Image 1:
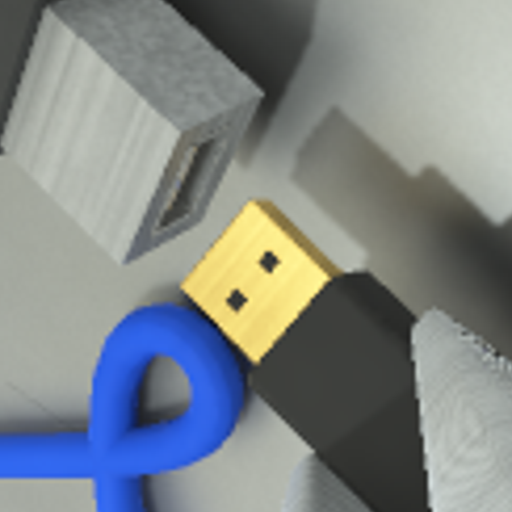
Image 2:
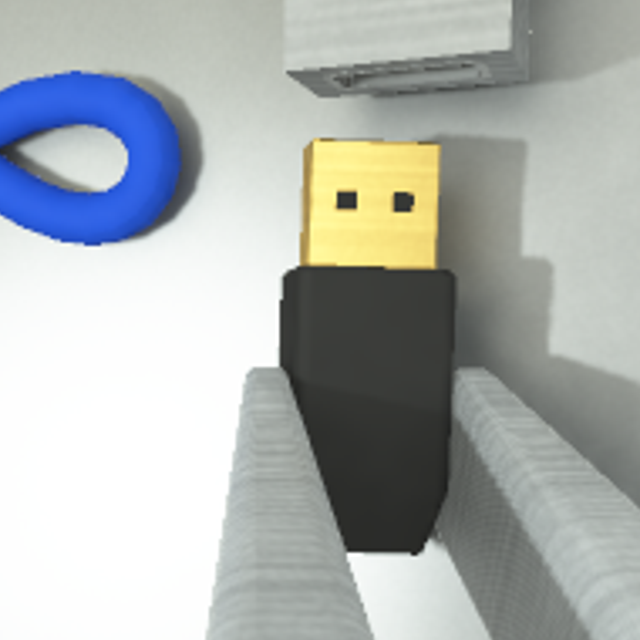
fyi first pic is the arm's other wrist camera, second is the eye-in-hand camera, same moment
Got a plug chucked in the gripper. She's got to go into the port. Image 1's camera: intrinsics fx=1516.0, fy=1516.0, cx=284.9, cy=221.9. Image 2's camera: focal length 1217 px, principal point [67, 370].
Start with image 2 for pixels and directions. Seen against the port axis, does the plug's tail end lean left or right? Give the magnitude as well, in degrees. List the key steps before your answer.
Tip at [371, 144]
30 mm back along its center line: [358, 460]
If it were straight, that would be at [365, 460]
The difference has a component of 6.6 px left
At about 10.83 px/mm, that's 6.6 / 10.83 = 0.6 mm
Its tail end leans asin(0.6 / 30) = 1° that way, so its tip points right
Final answer: 1 degree left
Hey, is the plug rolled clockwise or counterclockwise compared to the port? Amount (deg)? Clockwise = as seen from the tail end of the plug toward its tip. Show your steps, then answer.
Across its tip, its midline runs from [307, 141] to [434, 146]
Matched to the port, that would run from [309, 146] to [436, 140]
So it's rolled about 28° clockwise
Final answer: 28 degrees clockwise
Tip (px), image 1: [223, 241]
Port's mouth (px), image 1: [191, 181]
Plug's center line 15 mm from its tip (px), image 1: [326, 343]
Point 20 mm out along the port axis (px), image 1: [330, 315]
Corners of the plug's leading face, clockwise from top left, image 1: [250, 197], [267, 197], [197, 282], [178, 285]
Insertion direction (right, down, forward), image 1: [-0.70, -0.66, 0.28]
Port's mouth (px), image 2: [407, 76]
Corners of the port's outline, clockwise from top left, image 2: [332, 76], [473, 63], [483, 75], [346, 88]
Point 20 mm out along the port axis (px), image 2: [403, 290]
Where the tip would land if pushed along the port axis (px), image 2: [372, 79]
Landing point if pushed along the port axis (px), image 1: [182, 202]
